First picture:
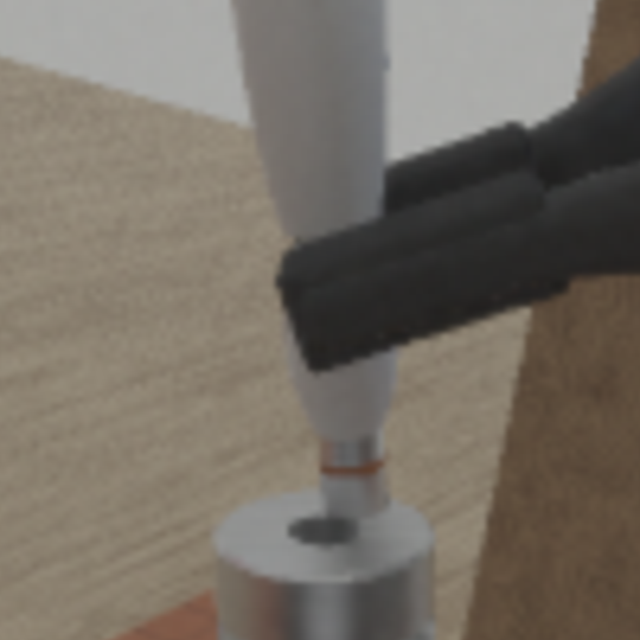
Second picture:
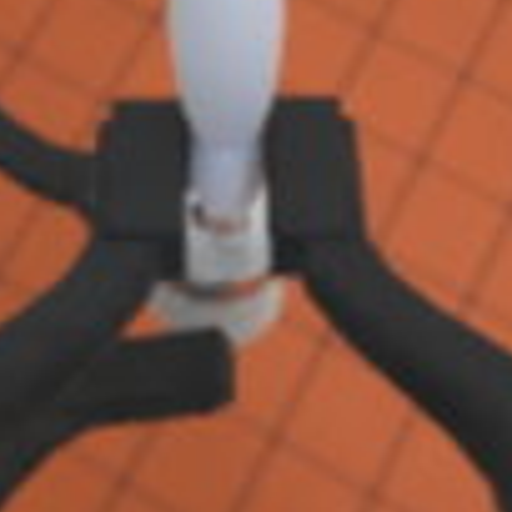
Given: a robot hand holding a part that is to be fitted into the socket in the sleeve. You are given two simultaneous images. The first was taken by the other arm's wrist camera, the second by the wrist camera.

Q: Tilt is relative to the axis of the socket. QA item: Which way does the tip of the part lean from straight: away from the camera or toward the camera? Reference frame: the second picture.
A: The tip leans 5° toward the camera.
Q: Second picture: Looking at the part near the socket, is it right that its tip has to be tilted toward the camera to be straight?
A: No
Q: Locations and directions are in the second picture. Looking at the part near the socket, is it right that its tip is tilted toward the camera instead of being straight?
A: Yes
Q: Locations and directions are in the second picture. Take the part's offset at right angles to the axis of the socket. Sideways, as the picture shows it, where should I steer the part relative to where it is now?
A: Further left
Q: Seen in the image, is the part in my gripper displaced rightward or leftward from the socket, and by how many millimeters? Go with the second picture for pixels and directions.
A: Rightward, 1 mm
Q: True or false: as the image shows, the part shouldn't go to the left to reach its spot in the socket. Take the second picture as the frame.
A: False
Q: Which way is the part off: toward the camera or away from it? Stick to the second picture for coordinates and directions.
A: Toward the camera, 3 mm.
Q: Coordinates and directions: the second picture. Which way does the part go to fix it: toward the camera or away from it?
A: Away from the camera, 3 mm.
